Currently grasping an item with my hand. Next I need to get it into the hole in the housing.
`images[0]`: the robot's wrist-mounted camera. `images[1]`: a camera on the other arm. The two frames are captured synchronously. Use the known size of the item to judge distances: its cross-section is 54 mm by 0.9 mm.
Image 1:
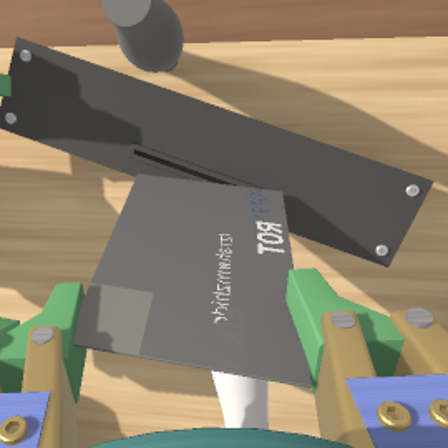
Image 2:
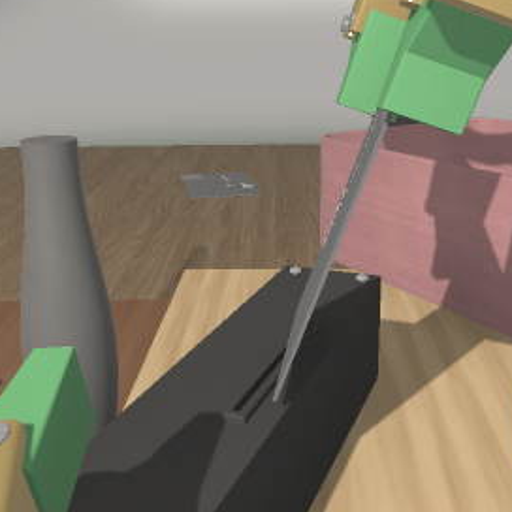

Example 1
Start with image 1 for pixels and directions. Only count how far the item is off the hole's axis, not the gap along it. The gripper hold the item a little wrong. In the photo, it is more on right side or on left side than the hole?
Right side
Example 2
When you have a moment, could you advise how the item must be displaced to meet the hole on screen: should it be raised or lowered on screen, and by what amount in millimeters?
Raised, 3 mm
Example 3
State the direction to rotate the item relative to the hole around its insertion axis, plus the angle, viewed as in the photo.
clockwise, 13°
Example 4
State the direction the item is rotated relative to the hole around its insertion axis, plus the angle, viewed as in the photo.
counterclockwise, 13°
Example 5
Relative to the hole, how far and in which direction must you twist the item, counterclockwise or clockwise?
Twist it 13° clockwise.
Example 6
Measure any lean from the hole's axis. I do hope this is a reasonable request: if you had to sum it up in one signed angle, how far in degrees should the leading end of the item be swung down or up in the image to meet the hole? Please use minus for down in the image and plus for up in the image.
-20°
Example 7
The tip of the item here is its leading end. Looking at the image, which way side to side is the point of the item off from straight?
Right
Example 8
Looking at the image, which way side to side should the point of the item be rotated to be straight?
Left
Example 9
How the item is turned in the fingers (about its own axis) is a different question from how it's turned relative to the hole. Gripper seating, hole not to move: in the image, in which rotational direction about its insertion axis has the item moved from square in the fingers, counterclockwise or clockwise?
Clockwise
